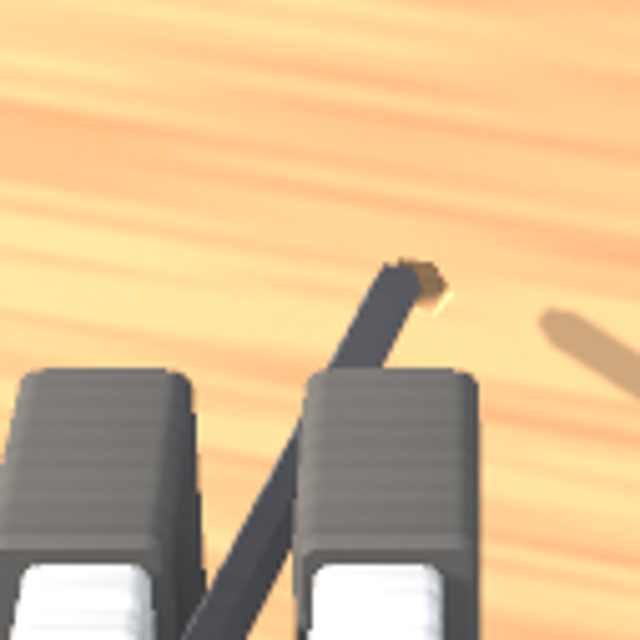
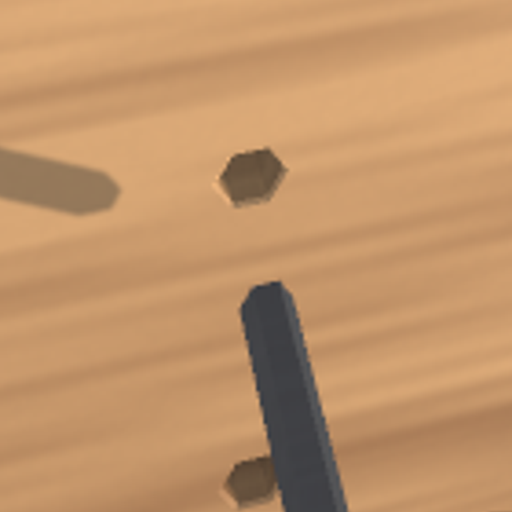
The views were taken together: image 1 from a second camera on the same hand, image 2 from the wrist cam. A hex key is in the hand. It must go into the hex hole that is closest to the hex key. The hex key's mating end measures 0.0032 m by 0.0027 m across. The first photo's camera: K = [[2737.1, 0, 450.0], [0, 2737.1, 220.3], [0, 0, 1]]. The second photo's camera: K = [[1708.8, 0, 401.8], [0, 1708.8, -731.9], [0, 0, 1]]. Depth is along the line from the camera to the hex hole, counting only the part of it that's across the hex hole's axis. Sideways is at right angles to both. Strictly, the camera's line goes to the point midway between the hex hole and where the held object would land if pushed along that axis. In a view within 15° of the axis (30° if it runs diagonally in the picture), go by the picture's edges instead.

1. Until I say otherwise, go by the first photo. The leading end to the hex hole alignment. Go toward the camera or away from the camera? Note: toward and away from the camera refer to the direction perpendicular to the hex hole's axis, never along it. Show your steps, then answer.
The first photo: leading end at (398, 282), hex hole at (418, 287)
The second photo: leading end at (265, 299), hex hole at (250, 178)
Let g be the gap along the axis, d the offset away from the first photo's camera, and s the offset to the right in the first photo
s ≈ -1.2 mm
In the first photo it looks 0.3 mm out along the axis: 0.6 g + 0.8 d = 0.3
In the second photo it looks 6.2 mm out along the axis: 0.71 g - 0.6 d - 0.38 s = 6.2
Solving: g = 5.1 mm, d = -3.5 mm
Answer: away
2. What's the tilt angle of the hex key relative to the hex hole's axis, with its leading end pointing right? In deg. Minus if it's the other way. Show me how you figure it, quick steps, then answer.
Leading end at (398, 282)
30 mm back along its center line: (235, 596)
If it were straight, that would be at (235, 596)
The difference has a component of 0.0 px right
At about 19.6 px/mm, that's 0.0 / 19.6 = 0.0 mm
Its tail end leans asin(0.0 / 30) = 0° that way
Answer: 0
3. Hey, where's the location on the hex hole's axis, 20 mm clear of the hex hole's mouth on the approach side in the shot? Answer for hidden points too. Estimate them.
(322, 478)
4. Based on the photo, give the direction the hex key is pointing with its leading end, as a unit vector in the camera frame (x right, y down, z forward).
[0.26, -0.52, 0.82]
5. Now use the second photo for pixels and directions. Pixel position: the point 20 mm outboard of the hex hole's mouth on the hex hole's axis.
(328, 490)
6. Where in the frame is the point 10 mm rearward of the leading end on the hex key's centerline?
(303, 458)
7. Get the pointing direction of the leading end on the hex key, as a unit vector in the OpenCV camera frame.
[-0.27, -0.27, 0.92]
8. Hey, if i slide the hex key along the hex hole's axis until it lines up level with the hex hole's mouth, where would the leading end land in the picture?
(248, 229)
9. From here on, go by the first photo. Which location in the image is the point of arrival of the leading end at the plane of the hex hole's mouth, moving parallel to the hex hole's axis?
(421, 237)
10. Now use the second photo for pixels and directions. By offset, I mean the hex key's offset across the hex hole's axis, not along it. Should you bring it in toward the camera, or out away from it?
In toward the camera
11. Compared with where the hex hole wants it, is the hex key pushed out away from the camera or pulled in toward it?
Pushed out
